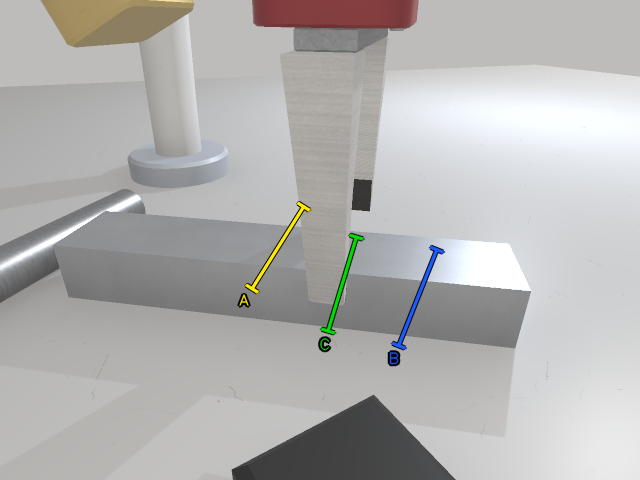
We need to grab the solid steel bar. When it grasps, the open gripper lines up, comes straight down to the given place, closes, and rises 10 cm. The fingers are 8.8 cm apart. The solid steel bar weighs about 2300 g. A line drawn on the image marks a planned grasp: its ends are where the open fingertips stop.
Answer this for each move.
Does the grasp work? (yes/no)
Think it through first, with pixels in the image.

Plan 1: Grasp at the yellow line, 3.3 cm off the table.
Open fingertips: [252, 288] and [303, 206]
Way in: clear.
Between the pads: nothing. They close 0.2 cm short of it.
Answer: no
